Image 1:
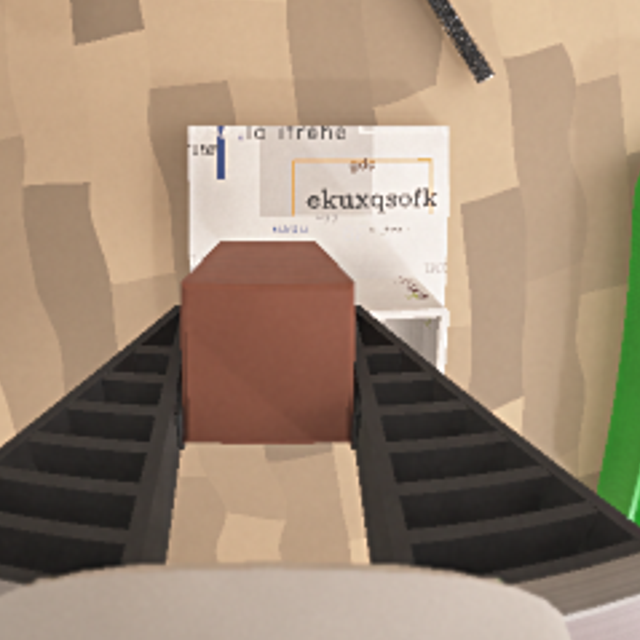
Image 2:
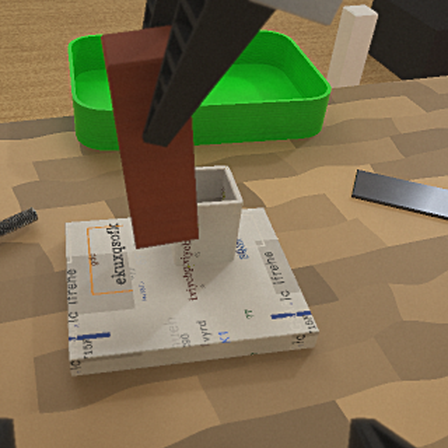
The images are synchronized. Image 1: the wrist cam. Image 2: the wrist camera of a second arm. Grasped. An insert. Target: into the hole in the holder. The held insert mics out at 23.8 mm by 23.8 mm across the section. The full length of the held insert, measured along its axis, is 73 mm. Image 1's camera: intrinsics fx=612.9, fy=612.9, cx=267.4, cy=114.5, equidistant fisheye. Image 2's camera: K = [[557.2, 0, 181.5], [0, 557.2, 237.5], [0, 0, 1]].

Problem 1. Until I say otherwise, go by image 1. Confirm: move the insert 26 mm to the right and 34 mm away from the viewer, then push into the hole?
Not yet. Tilt the insert's back end 6 deg away from the viewer, pivoting on its tip. Then make that move, and guide it straight in.
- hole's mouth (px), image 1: (395, 359)
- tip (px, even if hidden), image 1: (267, 287)
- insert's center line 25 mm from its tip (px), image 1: (267, 305)
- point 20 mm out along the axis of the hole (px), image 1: (411, 388)
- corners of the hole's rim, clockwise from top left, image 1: (354, 321), (439, 317), (434, 394), (351, 399)
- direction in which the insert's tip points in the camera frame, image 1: [0.00, 0.12, 0.99]
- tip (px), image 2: (163, 225)
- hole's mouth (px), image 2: (204, 185)
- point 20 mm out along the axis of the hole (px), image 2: (207, 147)
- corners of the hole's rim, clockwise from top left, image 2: (174, 171), (224, 168), (236, 199), (183, 203)
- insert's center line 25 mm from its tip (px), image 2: (157, 172)
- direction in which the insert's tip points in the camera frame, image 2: [0.06, 0.73, 0.68]
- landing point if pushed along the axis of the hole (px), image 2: (162, 241)
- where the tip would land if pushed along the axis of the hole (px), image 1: (267, 278)

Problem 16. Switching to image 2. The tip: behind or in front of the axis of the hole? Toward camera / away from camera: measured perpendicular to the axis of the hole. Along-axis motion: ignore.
in front

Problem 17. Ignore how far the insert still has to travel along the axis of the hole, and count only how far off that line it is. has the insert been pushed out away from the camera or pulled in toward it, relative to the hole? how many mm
pulled in toward the camera, 40 mm
